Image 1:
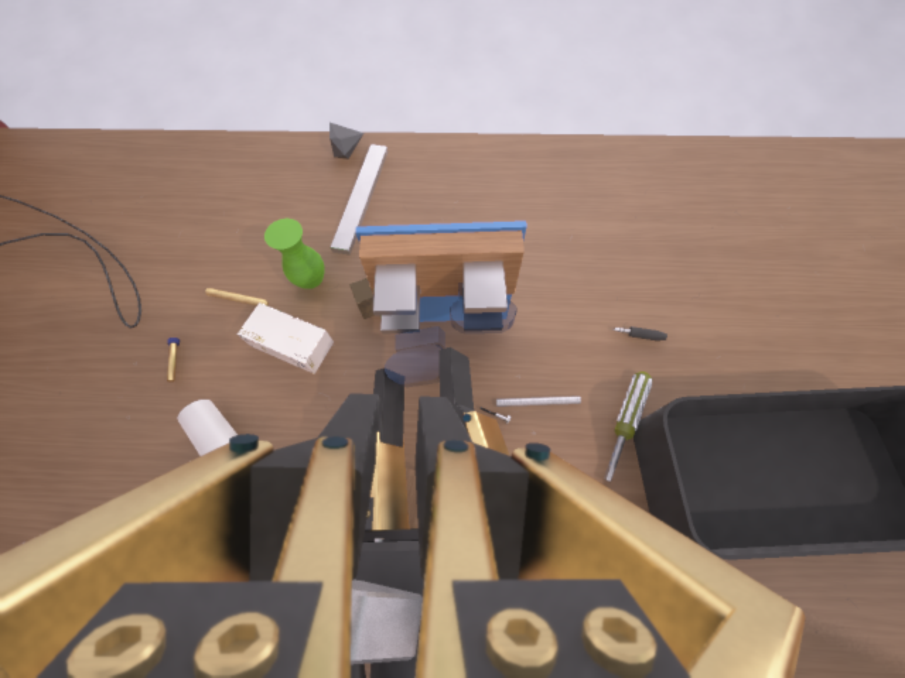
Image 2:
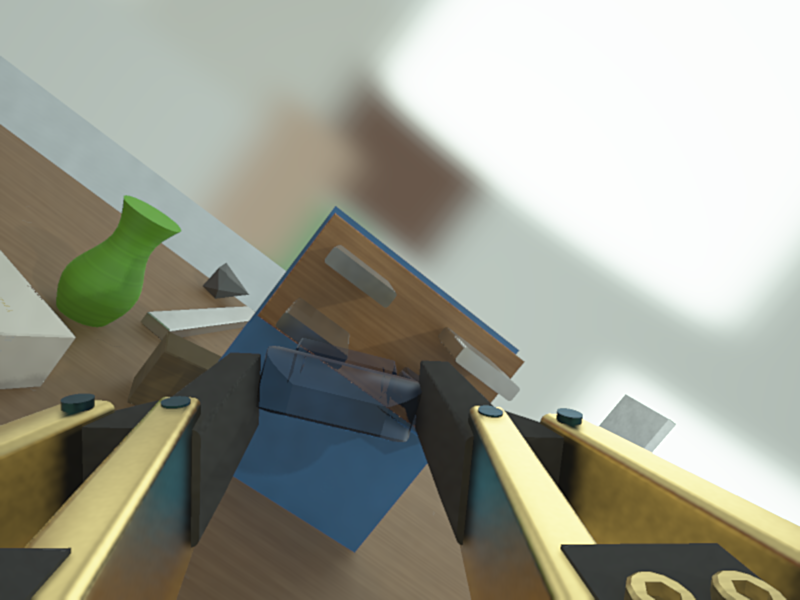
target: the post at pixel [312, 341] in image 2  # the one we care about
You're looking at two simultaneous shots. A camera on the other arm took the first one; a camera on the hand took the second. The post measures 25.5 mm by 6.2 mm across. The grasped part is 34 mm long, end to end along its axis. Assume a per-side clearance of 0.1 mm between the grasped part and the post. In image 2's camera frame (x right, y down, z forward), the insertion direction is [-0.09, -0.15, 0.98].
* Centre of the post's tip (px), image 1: [400, 331]
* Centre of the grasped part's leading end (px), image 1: [420, 333]
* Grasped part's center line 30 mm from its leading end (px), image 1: [420, 376]
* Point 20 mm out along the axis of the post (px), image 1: [399, 359]
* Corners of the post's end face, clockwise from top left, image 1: [380, 329], [419, 328], [420, 332], [381, 333]
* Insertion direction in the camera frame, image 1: [-0.02, -0.91, 0.41]
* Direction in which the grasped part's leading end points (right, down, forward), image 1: [-0.02, -0.93, 0.37]
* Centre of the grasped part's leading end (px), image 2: [344, 366]
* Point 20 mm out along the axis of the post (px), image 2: [304, 359]
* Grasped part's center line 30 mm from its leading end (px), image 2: [338, 404]
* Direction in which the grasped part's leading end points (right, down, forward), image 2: [-0.06, -0.18, 0.98]
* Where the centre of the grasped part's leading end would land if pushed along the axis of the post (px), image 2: [344, 364]
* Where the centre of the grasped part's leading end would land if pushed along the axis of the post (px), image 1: [420, 330]

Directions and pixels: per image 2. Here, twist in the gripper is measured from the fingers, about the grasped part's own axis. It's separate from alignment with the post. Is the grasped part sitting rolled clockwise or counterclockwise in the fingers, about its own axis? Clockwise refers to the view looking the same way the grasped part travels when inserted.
Clockwise

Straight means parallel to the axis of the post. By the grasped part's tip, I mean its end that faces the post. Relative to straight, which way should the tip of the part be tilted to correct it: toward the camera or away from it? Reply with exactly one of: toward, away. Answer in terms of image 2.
away

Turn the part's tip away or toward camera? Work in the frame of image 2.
away

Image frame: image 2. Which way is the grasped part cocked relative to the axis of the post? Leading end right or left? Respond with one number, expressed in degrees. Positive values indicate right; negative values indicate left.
+1

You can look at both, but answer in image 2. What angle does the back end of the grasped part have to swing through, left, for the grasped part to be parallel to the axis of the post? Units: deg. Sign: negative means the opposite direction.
-1

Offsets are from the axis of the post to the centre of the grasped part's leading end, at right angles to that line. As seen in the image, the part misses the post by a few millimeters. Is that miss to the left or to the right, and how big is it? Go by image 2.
To the right, 12.1 mm

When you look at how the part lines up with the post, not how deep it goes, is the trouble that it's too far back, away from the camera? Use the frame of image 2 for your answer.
Yes

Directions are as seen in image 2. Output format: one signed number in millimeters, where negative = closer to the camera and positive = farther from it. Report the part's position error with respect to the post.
5.2

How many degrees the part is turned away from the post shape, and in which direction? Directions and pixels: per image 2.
22° counterclockwise

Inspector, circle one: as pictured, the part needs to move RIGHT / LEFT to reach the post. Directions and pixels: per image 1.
Left

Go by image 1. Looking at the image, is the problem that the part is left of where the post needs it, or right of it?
It's right of it.
